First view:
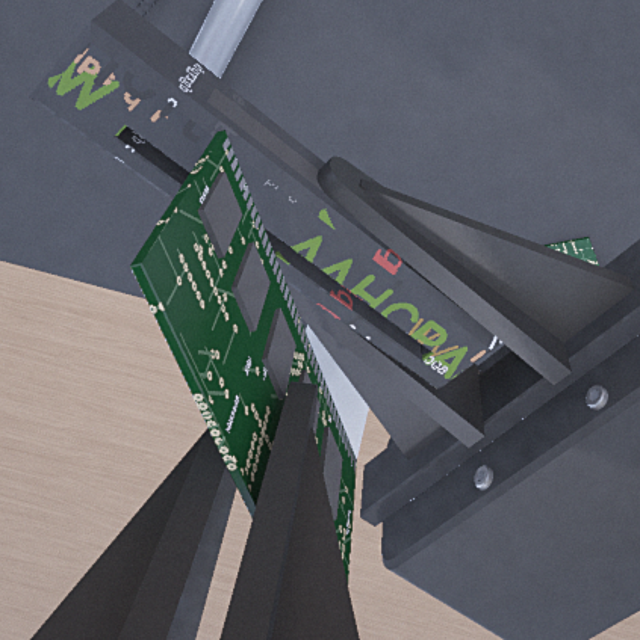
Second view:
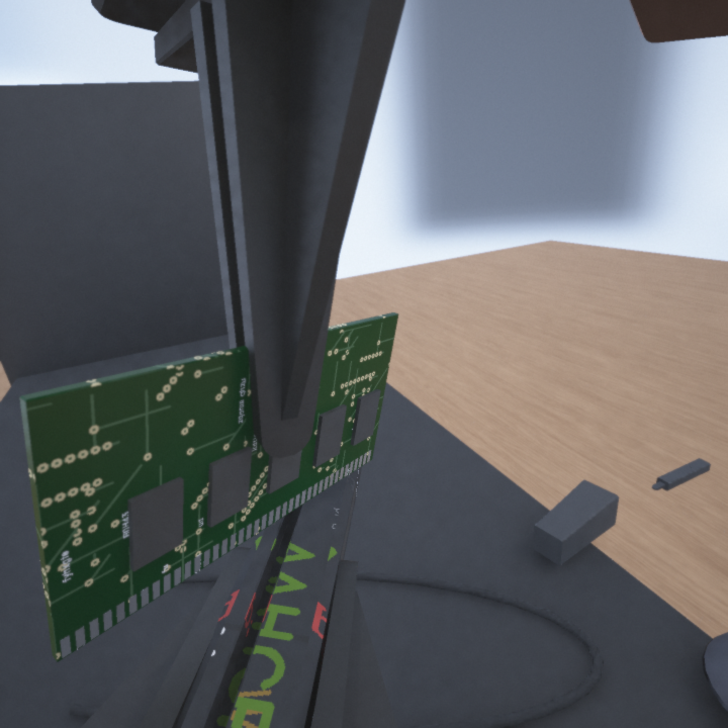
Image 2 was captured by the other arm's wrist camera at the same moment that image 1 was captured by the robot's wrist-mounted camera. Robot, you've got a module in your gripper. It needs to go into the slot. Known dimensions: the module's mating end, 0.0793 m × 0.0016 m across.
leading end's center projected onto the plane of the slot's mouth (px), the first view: x=300, y=277
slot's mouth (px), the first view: x=286, y=254
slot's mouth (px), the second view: x=281, y=543
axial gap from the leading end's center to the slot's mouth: 10 mm
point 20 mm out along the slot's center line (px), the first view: x=269, y=324
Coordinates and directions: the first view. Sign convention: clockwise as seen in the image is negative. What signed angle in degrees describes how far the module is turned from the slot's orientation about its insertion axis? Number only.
-30
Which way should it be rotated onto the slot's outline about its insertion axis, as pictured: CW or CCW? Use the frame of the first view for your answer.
CCW
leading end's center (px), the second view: x=261, y=527
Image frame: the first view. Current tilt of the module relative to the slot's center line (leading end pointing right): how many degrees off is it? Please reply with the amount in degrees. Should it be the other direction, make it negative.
1
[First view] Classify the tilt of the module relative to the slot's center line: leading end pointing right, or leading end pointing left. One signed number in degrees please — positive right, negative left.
1
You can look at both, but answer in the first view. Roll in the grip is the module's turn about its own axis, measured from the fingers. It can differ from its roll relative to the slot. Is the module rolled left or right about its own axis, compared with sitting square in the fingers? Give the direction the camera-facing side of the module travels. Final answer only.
left
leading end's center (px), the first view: x=293, y=310
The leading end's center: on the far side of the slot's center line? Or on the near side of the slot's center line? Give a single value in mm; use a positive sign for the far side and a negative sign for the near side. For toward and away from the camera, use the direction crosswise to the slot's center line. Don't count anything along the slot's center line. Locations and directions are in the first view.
5
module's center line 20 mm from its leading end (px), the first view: x=276, y=385
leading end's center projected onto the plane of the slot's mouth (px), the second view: x=262, y=561
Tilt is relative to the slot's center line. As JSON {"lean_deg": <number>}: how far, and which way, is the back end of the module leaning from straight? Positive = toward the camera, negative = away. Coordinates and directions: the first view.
{"lean_deg": 5}
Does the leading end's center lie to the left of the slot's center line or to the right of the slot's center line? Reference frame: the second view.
left
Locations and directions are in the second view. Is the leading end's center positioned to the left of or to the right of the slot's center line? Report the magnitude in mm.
4 mm left
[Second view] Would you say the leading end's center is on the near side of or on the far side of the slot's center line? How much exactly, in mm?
5 mm to the near side
